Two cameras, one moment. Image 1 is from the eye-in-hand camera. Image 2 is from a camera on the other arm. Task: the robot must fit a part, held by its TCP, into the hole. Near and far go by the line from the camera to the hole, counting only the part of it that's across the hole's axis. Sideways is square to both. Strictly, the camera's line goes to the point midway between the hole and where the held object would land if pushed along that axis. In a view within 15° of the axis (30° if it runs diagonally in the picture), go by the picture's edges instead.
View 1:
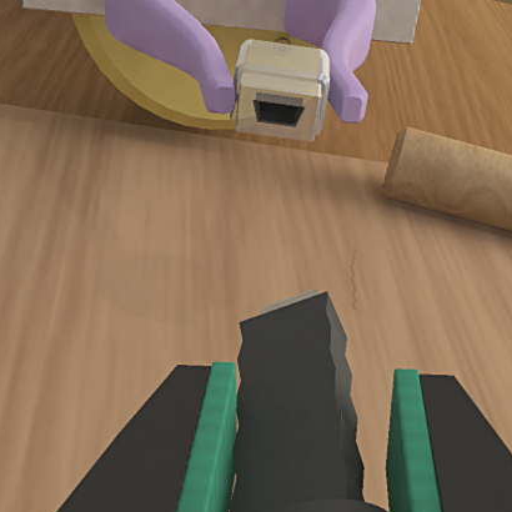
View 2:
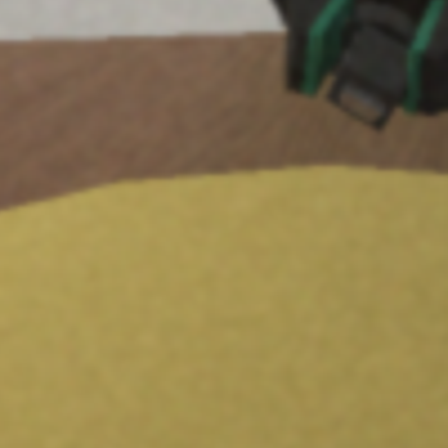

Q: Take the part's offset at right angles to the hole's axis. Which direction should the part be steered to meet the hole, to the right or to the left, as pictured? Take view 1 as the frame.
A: It should be steered to the left.
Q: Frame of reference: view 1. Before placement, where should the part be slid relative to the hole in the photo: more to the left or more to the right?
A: It should be slid more to the left.
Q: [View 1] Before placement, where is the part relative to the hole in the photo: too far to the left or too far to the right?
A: It's too far to the right.
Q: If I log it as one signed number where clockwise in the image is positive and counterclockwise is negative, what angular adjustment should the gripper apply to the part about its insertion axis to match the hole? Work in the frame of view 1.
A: 30°
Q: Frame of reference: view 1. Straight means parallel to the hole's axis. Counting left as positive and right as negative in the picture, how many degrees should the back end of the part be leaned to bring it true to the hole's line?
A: 3°
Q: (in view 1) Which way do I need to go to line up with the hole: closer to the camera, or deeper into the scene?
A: Closer to the camera.
